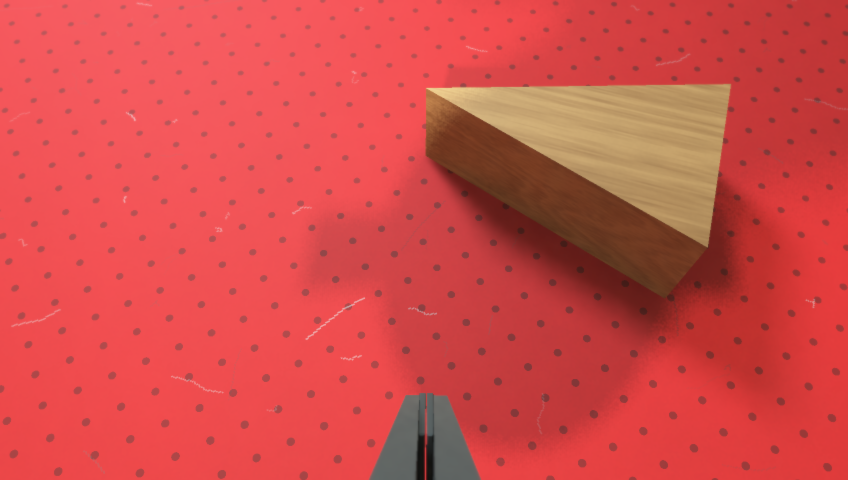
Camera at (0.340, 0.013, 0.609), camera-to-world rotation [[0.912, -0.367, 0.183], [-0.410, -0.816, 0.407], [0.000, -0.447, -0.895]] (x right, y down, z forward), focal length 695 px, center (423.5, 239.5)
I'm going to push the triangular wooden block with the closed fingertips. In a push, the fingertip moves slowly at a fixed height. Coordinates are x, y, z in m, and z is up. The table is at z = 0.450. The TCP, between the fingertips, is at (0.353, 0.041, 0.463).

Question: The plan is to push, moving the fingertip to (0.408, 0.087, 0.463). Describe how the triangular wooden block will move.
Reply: It slides, and turns clockwise by about 25° (seen from above).

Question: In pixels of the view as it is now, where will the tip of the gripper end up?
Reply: (552, 159)

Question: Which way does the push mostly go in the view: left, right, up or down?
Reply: up

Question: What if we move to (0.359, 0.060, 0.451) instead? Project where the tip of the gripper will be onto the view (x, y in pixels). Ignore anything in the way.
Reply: (414, 347)

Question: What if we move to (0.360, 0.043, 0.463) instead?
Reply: (452, 397)
